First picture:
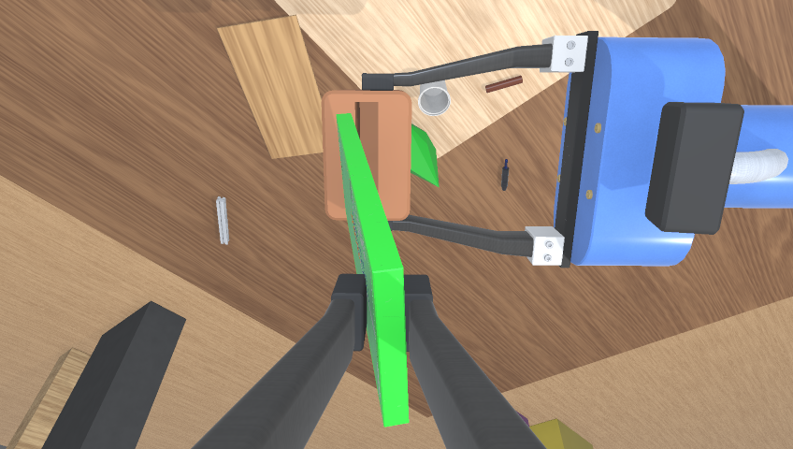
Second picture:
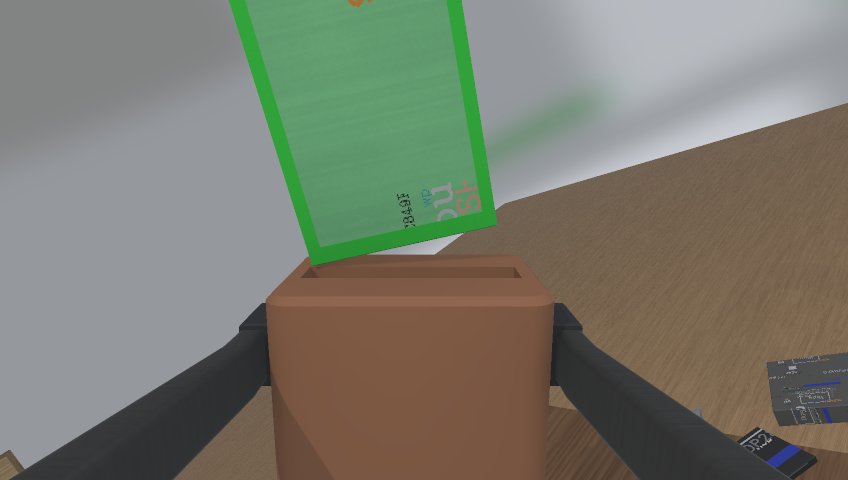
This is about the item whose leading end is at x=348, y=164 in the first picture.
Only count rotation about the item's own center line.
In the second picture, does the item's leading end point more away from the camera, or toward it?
away

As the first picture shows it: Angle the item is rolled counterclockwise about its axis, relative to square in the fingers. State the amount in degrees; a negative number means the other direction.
3
